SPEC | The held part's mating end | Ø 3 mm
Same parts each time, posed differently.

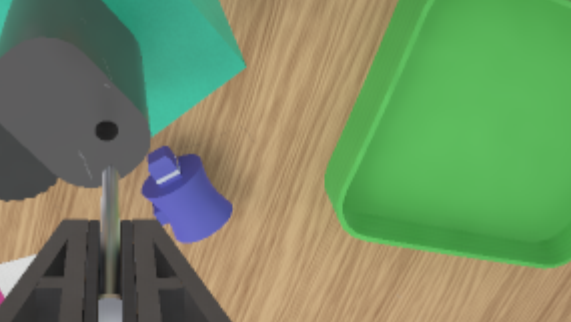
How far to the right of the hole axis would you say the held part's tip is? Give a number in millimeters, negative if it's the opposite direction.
+1

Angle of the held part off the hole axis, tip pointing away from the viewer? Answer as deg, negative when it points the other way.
+9.6
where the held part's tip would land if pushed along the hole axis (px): [110, 144]
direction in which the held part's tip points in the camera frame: [-0.04, -0.28, 0.96]

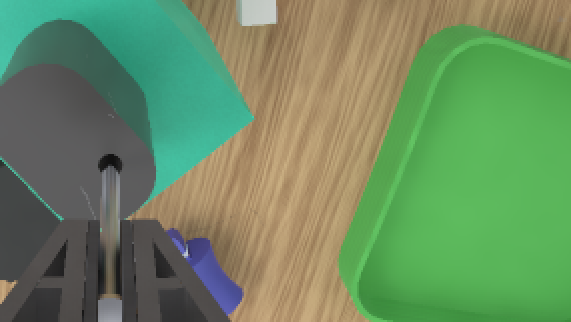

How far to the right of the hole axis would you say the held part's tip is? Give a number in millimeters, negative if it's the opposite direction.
0

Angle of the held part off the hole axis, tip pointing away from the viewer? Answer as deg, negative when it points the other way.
0.0
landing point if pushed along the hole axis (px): [110, 165]
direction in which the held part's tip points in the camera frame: [-0.04, -0.28, 0.96]

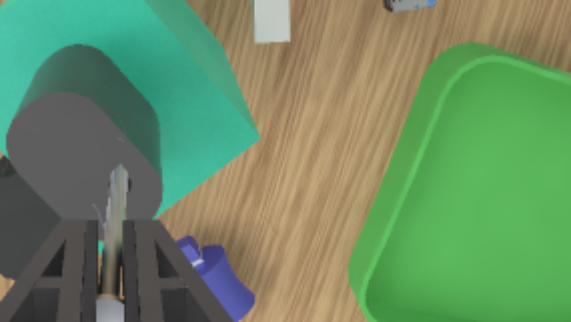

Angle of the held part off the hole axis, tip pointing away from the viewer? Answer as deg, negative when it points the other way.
-0.1
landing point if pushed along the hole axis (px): [122, 145]
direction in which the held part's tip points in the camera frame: [0.01, -0.29, 0.96]

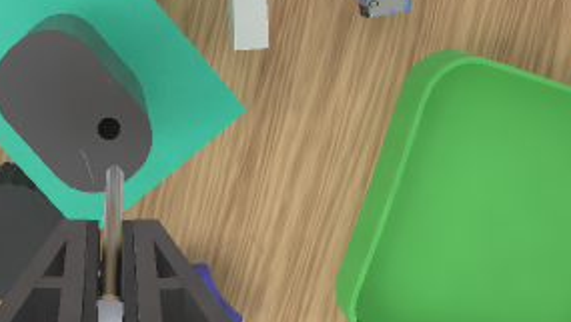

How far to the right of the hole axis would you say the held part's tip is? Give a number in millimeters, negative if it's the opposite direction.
+1

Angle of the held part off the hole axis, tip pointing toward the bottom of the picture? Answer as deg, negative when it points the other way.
-7.2
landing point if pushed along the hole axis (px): [114, 150]
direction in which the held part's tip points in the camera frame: [-0.01, -0.29, 0.96]

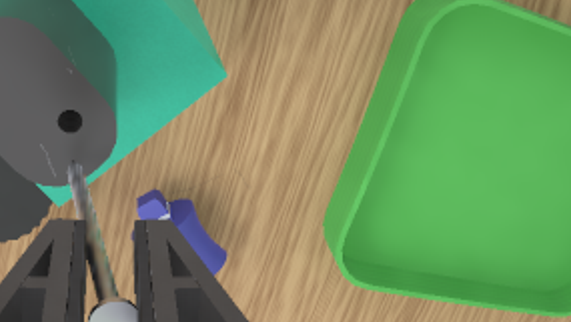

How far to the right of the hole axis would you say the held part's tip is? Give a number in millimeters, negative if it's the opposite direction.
+1

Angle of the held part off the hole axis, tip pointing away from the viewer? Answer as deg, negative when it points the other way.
+2.0
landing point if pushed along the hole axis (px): [72, 160]
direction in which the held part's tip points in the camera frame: [-0.19, -0.32, 0.93]
